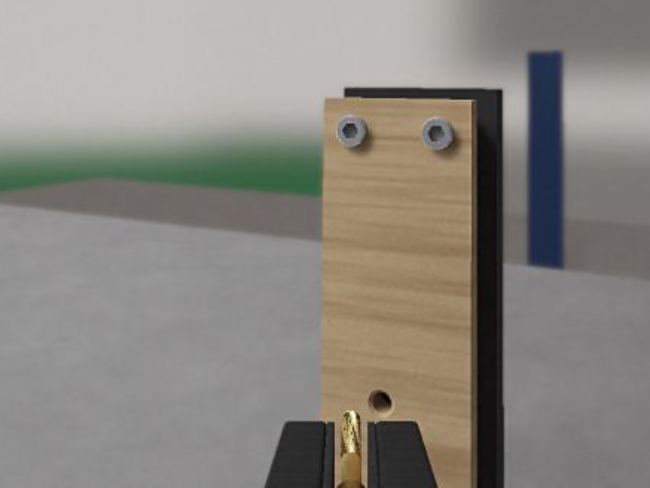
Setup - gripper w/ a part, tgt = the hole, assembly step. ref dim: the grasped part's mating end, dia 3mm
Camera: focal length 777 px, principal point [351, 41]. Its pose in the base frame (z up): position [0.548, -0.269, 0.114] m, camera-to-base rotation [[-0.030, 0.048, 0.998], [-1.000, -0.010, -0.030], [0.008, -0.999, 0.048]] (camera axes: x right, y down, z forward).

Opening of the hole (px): [380, 403]
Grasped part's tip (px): [351, 419]
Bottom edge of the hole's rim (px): [380, 414]
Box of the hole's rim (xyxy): [371, 393, 390, 414]
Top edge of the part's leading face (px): [351, 409]
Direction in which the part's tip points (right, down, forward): [0.00, 0.00, 1.00]
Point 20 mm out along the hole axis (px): [339, 458]

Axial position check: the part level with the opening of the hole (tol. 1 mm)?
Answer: No
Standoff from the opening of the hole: 8.9 mm
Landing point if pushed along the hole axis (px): [368, 397]

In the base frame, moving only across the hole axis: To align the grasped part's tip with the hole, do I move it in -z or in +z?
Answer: -z

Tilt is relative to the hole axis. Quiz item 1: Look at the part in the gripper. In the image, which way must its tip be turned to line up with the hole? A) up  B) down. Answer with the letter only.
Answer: B

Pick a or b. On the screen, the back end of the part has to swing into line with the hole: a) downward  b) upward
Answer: b

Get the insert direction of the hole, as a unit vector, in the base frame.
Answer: [0.93, -0.36, 0.00]

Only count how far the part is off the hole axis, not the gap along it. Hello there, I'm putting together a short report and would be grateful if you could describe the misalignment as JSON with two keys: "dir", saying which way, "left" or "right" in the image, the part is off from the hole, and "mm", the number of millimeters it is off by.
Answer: {"dir": "left", "mm": 2.2}

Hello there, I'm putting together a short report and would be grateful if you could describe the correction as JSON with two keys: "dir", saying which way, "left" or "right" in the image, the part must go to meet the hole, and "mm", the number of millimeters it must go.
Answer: {"dir": "right", "mm": 2.2}

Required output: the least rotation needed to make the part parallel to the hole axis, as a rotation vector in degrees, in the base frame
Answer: [1, 3, -20]

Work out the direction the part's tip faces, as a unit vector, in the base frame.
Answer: [1.00, -0.03, 0.05]

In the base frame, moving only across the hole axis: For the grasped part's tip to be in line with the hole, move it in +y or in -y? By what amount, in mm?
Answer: 2.0 mm -y
